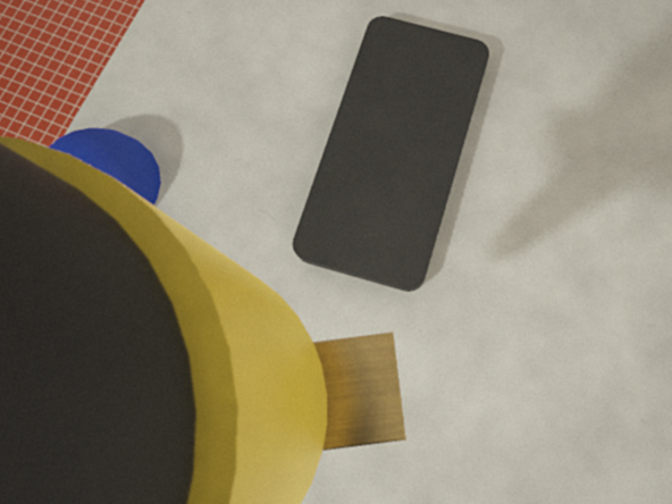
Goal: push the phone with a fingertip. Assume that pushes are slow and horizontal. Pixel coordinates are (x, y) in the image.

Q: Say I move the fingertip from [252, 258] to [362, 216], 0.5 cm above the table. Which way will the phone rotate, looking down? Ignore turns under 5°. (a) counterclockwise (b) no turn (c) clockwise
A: a
